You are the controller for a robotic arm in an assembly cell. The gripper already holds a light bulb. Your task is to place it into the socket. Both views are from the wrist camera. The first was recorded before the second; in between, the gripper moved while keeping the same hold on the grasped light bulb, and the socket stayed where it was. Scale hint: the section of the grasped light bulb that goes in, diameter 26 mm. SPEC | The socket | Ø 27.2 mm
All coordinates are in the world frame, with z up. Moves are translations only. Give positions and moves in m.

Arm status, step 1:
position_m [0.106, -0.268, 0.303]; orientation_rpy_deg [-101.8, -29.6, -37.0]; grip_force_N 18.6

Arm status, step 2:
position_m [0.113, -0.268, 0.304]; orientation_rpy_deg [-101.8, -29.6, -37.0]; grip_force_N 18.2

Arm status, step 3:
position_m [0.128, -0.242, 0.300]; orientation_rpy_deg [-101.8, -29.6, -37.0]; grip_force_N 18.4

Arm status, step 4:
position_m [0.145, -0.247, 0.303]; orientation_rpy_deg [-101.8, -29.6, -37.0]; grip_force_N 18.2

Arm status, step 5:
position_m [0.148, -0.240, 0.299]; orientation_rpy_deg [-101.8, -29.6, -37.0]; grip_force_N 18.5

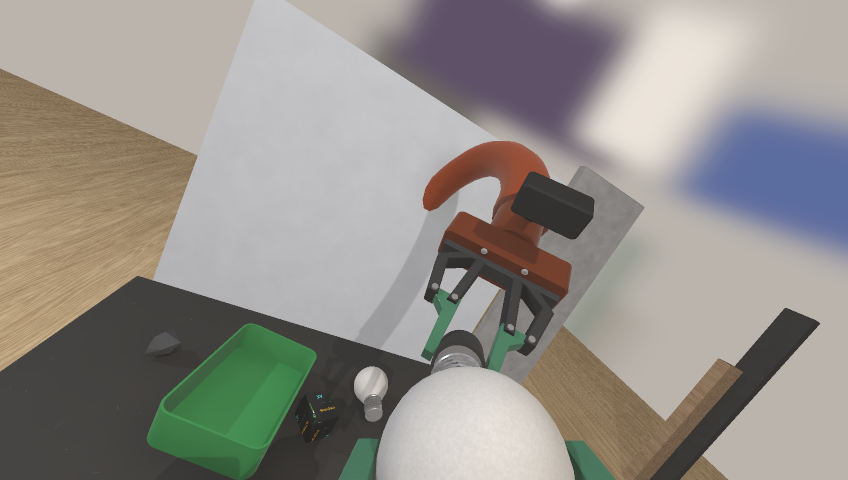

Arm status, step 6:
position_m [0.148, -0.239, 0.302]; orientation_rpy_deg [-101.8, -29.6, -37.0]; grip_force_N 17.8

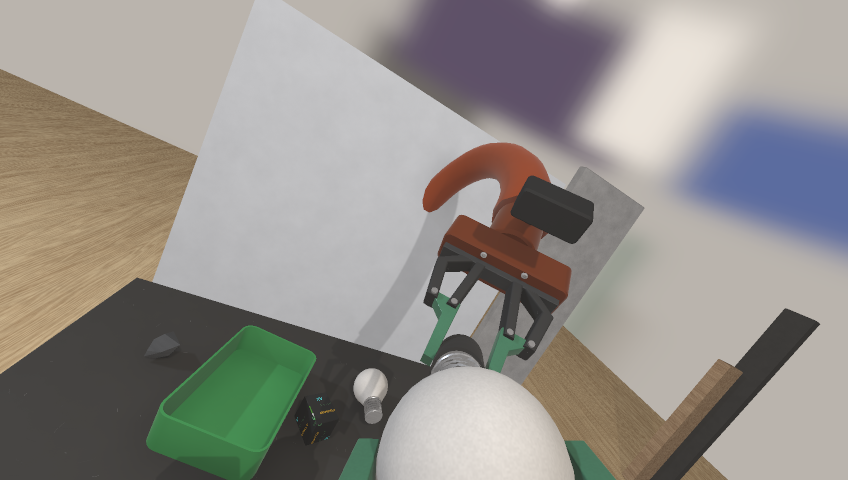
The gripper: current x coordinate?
0.148
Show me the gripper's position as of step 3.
[0.128, -0.242, 0.300]
